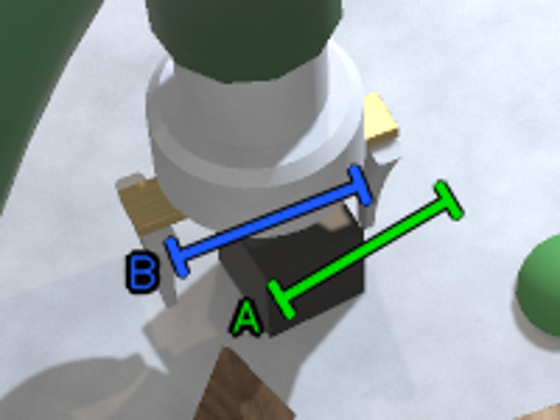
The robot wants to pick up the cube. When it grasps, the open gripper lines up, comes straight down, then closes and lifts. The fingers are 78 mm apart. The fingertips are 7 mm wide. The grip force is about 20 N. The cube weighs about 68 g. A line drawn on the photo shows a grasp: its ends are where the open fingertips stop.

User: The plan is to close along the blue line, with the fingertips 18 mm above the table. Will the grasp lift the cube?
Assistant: Yes.
